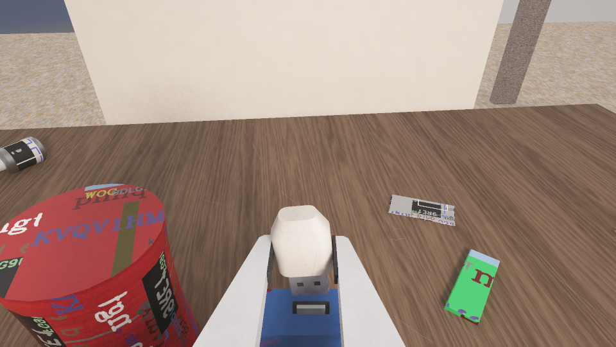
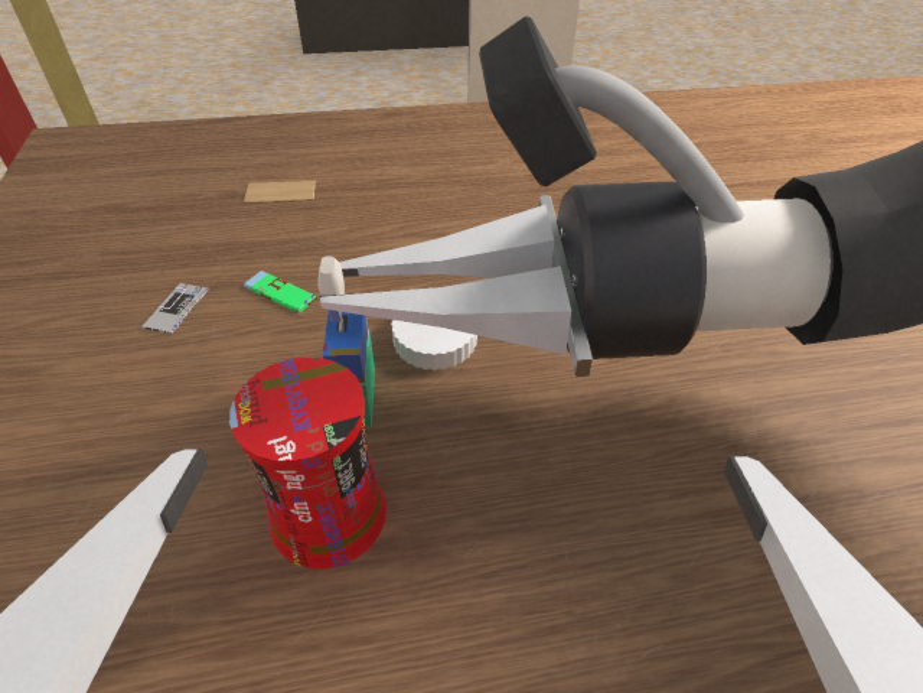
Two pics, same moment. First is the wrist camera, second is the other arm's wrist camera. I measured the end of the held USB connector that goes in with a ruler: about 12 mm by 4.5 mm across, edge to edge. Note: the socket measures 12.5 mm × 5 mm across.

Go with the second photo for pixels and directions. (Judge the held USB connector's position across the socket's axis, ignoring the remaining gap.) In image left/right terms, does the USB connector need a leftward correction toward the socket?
No
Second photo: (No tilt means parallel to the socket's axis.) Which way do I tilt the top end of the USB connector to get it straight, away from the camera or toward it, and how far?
Away from the camera, 7.0 degrees
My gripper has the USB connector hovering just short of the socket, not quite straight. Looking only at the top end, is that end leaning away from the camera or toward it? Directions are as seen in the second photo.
Toward the camera.
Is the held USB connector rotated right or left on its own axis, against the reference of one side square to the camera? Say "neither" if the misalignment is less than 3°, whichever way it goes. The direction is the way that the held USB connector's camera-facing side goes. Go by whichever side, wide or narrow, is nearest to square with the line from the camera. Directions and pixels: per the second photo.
Left
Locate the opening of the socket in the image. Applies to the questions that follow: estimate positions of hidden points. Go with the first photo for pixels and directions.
(311, 307)
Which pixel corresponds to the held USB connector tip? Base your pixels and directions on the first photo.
(310, 289)
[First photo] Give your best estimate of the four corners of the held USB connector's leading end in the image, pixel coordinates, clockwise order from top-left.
(292, 285), (329, 282), (329, 294), (292, 296)
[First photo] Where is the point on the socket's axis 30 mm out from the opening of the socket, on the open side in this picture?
(311, 242)
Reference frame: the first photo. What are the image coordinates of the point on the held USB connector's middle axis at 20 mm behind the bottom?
(303, 246)
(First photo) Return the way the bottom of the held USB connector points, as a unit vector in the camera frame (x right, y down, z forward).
[0.12, 0.82, 0.57]
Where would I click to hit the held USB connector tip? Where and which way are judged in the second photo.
(337, 312)
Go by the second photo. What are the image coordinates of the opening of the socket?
(342, 323)
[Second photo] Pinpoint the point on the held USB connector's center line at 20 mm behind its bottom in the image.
(331, 284)
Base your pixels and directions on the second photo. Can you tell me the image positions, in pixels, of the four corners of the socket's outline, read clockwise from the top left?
(338, 315), (348, 314), (346, 332), (336, 332)
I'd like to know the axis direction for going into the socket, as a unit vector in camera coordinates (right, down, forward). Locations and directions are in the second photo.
[-0.02, 0.69, 0.72]
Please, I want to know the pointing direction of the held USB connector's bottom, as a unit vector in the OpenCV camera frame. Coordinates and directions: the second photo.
[-0.04, 0.60, 0.80]
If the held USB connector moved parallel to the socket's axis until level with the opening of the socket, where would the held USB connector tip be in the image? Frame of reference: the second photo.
(339, 323)
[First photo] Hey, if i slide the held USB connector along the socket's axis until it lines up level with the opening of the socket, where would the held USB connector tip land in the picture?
(310, 304)
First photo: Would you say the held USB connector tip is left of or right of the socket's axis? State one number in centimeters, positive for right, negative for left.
-0.01
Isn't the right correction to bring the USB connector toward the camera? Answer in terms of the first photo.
Yes
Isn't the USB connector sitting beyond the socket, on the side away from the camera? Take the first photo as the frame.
Yes
